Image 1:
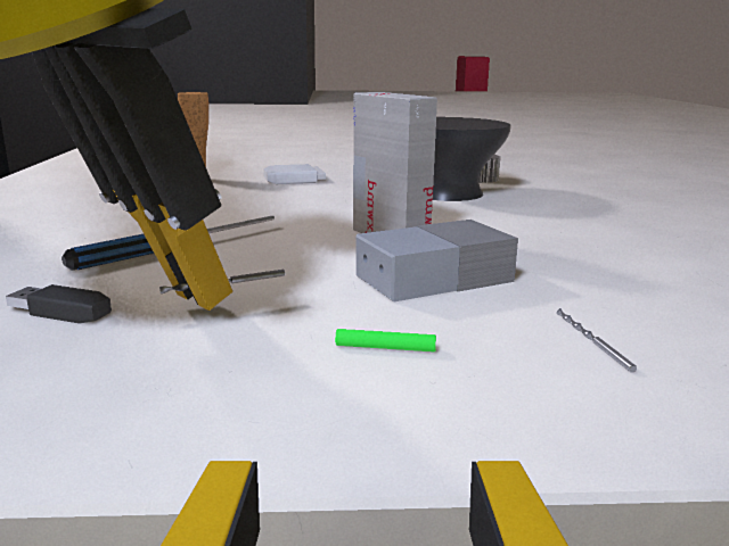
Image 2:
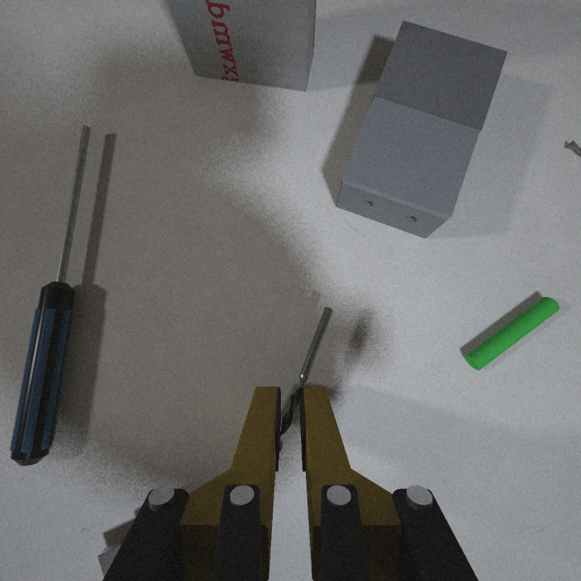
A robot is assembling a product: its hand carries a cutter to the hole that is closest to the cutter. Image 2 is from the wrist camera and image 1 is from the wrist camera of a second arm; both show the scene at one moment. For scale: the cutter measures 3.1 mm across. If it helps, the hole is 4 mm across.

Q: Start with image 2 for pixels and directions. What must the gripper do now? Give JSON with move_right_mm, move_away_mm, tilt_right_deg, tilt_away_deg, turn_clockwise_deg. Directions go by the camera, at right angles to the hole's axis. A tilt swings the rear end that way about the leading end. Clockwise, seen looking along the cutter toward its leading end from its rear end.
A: {"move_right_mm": -0.4, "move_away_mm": -1.0, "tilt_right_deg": 0, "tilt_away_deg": 0, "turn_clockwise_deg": 0}
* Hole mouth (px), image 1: (365, 258)
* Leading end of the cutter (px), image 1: (284, 272)
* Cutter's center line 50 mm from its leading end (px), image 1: (164, 289)
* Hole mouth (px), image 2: (367, 203)
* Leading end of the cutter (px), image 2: (329, 308)
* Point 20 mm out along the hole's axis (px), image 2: (348, 255)
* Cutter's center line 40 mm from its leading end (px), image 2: (285, 425)
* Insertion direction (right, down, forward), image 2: [0.37, -0.92, 0.15]
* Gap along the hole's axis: 39.1 mm
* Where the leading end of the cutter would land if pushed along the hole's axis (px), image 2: (368, 205)
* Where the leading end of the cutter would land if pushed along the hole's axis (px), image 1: (365, 260)
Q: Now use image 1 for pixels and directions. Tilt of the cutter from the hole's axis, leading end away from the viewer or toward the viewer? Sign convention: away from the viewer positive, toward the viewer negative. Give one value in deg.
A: 0
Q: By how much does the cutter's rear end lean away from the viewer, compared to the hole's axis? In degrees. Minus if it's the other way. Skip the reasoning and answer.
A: 0
